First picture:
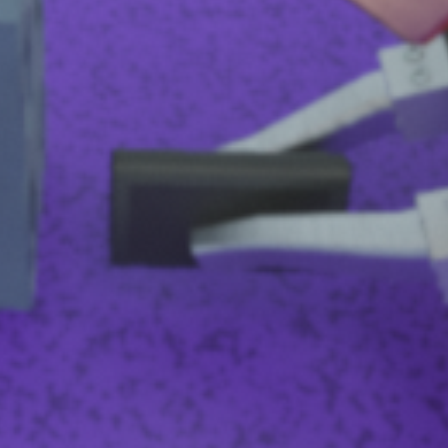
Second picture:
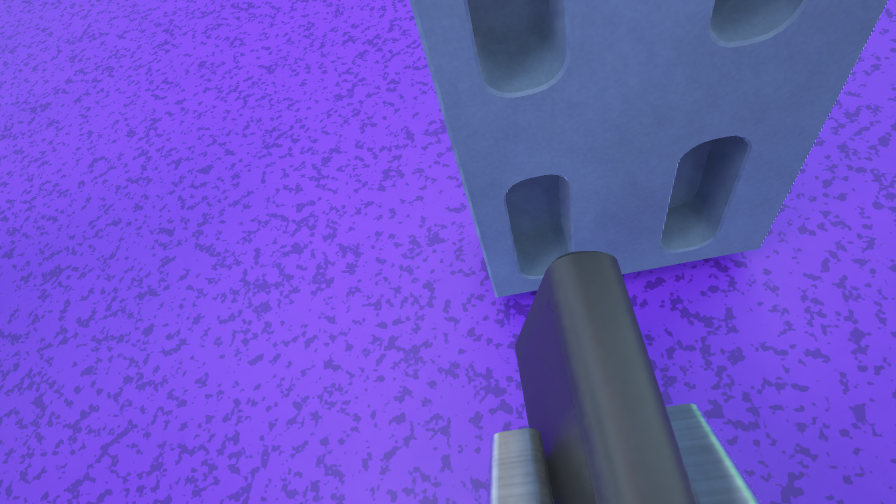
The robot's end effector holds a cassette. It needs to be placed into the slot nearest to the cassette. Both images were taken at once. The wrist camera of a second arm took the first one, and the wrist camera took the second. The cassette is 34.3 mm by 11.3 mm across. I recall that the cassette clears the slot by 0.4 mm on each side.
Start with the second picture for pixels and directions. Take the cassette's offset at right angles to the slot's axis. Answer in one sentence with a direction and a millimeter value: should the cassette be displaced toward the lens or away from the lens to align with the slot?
It should be displaced 6.8 mm away from the lens.
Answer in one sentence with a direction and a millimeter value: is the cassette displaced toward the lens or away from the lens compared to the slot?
It is displaced 6.8 mm toward the lens.
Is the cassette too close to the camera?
Yes.
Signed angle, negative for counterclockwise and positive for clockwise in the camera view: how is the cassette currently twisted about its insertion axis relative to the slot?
17°
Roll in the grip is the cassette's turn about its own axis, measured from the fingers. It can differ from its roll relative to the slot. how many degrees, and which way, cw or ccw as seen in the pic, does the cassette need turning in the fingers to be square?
17° ccw
